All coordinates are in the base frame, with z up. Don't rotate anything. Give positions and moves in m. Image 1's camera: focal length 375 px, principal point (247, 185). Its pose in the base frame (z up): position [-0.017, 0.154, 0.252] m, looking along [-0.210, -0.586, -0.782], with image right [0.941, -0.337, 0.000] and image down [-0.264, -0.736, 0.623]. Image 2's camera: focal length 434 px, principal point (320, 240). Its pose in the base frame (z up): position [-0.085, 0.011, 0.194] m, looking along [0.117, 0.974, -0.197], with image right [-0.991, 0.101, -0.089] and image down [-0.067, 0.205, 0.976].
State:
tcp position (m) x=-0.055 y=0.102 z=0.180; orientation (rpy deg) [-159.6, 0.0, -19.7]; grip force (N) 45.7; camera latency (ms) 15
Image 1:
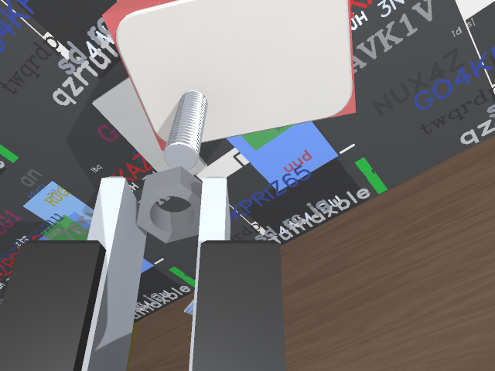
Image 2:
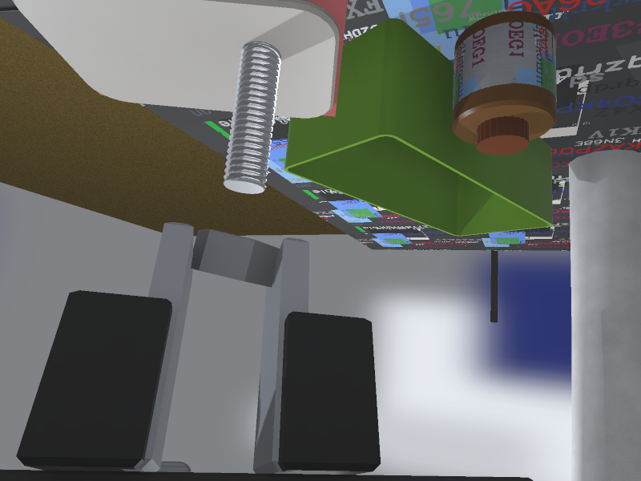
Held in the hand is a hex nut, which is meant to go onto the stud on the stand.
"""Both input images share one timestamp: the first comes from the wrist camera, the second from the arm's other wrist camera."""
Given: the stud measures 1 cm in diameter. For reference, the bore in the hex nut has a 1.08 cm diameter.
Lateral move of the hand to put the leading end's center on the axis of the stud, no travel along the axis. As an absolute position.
x=-0.054 y=0.105 z=0.180
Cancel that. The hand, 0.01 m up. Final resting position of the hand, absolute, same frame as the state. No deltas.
x=-0.055 y=0.102 z=0.190
